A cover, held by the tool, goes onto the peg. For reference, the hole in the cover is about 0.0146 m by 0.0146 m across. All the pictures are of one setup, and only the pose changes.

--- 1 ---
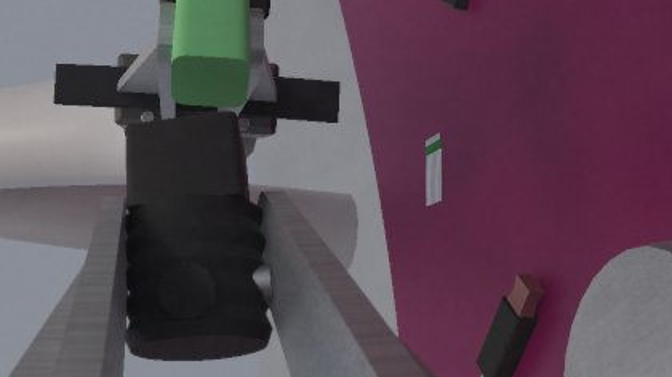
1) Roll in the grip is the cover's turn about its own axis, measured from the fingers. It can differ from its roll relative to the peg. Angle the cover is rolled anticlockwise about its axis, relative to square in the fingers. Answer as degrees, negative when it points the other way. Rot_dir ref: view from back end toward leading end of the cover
+11
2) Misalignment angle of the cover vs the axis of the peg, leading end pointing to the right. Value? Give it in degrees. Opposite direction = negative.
-7
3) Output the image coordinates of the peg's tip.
(209, 82)
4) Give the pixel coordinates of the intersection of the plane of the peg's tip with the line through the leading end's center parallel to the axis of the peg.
(192, 81)

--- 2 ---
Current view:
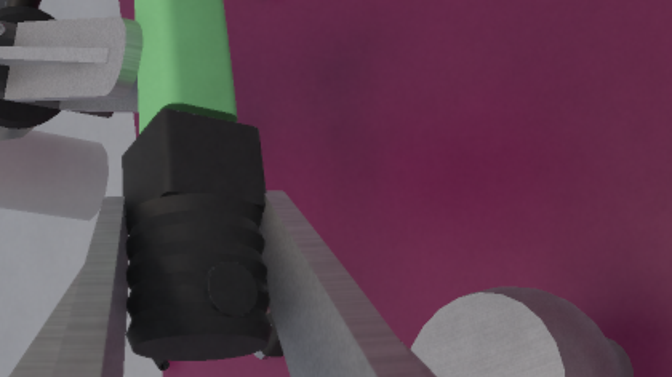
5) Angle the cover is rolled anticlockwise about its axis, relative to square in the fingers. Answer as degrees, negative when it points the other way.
-25
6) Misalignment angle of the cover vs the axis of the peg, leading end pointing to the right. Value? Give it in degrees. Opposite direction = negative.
0
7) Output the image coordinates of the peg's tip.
(188, 127)
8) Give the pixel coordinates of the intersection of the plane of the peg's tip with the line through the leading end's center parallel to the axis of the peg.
(187, 127)

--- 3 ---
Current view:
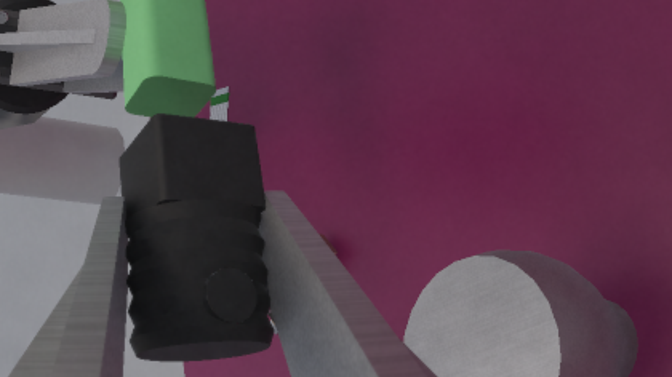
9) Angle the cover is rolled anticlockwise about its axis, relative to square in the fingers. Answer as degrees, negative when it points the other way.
-22
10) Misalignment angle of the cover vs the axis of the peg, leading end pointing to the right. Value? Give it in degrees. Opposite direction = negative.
-1
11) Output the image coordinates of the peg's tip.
(169, 99)
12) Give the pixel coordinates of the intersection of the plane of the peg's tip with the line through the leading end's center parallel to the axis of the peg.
(180, 86)

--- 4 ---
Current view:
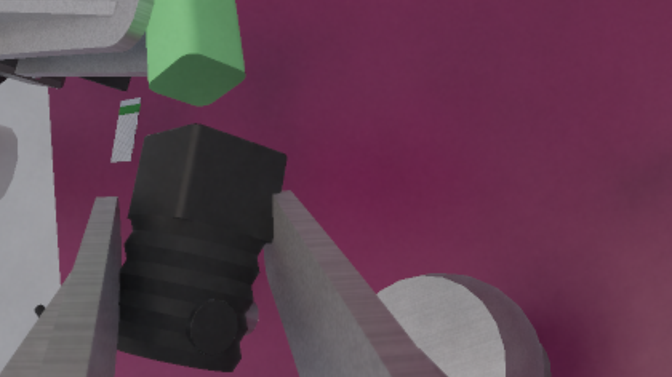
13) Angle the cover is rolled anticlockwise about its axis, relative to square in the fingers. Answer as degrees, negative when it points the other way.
-28
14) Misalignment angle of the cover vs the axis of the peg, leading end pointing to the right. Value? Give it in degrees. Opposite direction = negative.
+15
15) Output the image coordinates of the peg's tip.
(197, 81)
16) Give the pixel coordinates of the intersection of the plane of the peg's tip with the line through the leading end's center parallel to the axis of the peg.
(207, 69)
